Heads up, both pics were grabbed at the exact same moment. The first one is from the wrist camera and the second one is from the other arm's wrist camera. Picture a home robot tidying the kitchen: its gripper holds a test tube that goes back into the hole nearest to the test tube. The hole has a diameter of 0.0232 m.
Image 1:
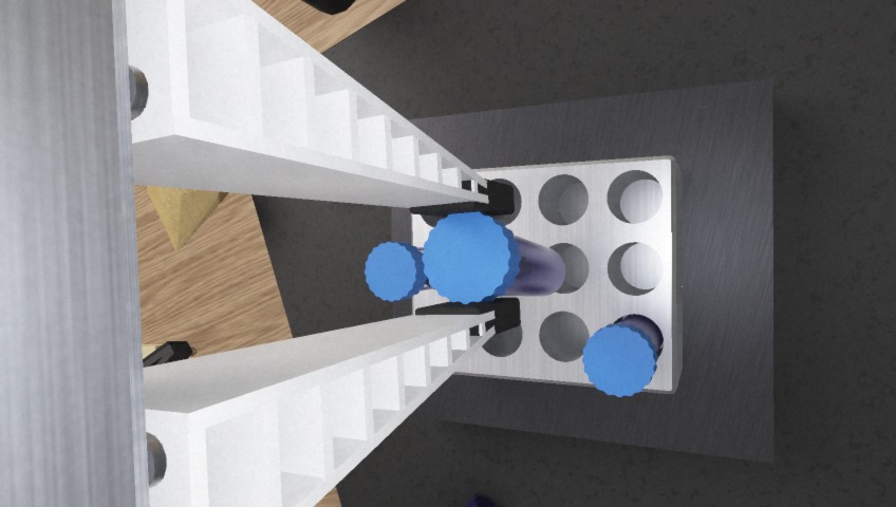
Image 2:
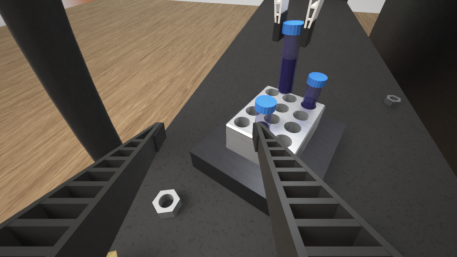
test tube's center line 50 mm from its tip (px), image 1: [505, 264]
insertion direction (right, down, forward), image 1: [0.42, -0.01, 0.91]
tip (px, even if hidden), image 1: [541, 271]
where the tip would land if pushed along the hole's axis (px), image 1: [559, 268]
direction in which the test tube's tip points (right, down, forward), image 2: [0.05, 0.78, 0.62]
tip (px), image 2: [284, 91]
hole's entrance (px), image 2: [281, 107]
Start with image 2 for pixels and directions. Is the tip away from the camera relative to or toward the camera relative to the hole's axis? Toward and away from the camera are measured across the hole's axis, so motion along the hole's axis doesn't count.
toward
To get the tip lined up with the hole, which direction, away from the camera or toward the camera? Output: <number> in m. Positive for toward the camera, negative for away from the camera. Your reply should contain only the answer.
-0.0018
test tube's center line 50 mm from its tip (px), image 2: [289, 56]
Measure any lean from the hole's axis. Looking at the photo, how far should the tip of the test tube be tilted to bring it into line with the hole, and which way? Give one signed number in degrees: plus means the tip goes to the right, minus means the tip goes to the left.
-4°
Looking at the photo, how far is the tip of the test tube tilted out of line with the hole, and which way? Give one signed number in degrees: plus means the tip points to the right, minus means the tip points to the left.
4°
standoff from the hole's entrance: 0.0299 m
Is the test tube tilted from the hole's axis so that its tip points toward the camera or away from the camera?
toward
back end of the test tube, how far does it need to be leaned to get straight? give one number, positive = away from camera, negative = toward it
-4°
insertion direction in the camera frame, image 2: [0.00, 0.73, 0.69]
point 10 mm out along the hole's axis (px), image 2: [282, 102]
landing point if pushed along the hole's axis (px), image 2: [280, 108]
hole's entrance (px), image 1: [563, 268]
